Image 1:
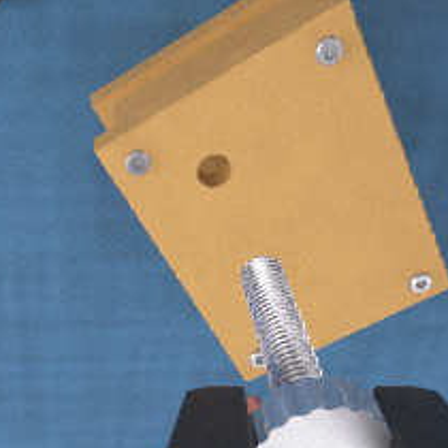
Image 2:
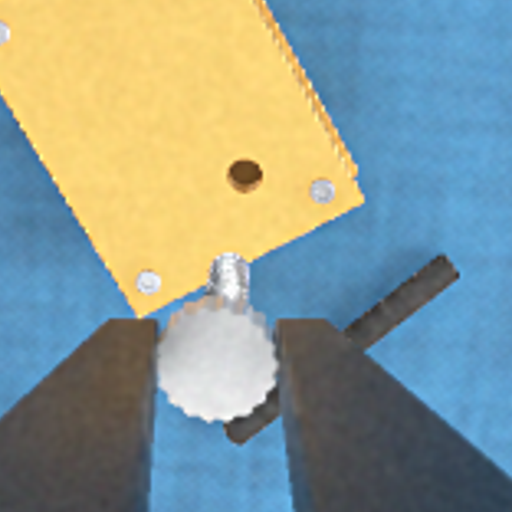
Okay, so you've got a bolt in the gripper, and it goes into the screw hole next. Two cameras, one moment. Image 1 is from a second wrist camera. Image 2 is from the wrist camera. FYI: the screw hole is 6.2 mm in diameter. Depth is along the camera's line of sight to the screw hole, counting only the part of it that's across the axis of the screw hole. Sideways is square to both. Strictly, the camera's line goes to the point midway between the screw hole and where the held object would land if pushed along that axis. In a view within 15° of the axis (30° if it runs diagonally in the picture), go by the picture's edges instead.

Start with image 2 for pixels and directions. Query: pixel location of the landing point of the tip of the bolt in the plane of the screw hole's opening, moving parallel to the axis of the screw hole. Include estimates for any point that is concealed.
(241, 199)

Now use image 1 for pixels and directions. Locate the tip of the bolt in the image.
(261, 273)

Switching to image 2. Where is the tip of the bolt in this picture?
(229, 271)

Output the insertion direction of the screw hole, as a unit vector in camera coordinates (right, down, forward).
[0.08, -0.35, 0.93]

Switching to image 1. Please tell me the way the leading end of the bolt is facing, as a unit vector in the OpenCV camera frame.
[-0.05, -0.67, 0.74]

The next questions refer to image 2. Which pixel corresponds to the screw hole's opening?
(244, 175)

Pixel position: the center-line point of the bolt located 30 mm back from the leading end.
(218, 351)

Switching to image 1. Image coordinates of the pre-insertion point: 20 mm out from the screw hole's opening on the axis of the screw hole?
(232, 228)

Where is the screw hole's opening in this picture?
(214, 171)

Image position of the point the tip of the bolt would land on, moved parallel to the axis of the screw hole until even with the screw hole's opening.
(218, 148)

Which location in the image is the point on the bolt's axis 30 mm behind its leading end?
(311, 427)

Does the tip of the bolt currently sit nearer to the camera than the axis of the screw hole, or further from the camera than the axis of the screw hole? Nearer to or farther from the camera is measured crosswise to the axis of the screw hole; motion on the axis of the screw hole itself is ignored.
Nearer

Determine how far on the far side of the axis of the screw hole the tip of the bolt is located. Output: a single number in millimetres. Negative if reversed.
-4

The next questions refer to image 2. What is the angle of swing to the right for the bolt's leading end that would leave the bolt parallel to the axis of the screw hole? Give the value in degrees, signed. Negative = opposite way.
+0.4

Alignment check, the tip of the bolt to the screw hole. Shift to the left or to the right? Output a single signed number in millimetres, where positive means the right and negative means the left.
0
